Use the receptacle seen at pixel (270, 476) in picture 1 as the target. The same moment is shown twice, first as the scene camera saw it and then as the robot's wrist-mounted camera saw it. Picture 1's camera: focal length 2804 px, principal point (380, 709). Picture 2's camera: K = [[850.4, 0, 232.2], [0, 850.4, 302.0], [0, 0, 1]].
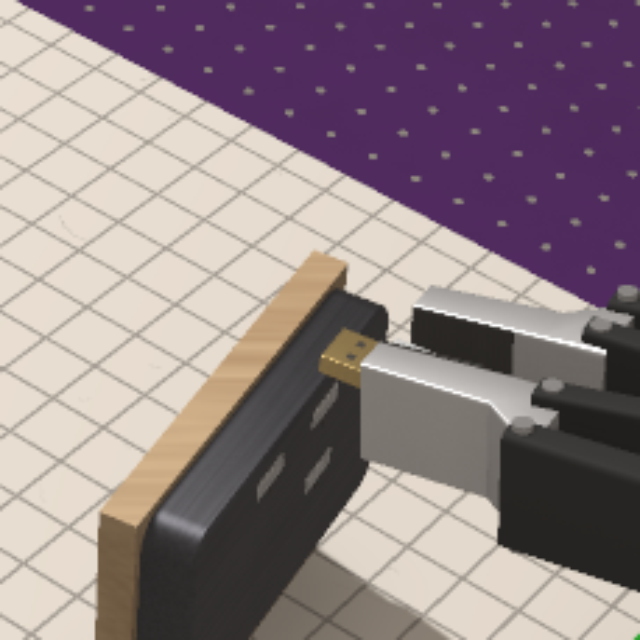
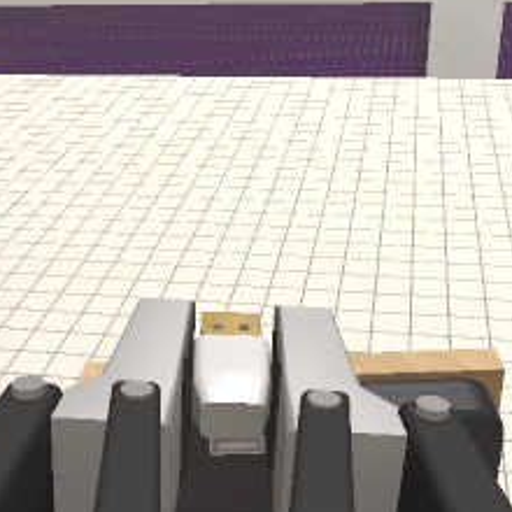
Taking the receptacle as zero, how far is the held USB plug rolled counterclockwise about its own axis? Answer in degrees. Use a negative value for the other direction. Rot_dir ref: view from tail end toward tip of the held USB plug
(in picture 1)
-5
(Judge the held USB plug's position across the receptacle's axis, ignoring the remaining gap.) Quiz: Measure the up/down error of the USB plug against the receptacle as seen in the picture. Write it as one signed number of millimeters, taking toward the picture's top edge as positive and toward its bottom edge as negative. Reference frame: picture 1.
+30.9 mm
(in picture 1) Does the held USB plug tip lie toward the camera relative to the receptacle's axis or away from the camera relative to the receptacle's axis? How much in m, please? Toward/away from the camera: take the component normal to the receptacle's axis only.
Toward, 0.0291 m
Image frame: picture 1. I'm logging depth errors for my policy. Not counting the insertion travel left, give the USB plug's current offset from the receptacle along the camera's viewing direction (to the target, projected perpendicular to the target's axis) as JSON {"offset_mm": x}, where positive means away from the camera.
{"offset_mm": -29.1}
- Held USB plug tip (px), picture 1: (330, 349)
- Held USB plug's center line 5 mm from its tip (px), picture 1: (351, 357)
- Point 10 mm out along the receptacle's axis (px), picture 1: (309, 492)
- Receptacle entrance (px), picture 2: (236, 444)
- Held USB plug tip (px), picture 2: (230, 320)
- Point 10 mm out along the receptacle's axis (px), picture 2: (236, 473)
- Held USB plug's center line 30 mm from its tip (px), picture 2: (231, 416)
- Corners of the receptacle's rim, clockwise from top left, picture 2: (211, 438), (261, 436), (262, 451), (212, 453)
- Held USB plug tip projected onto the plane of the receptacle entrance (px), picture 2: (230, 293)
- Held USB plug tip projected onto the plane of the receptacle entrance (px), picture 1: (284, 331)
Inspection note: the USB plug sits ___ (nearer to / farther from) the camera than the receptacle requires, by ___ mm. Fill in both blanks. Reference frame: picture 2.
Nearer to, 42.4 mm
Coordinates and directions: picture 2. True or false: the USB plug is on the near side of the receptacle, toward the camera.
True
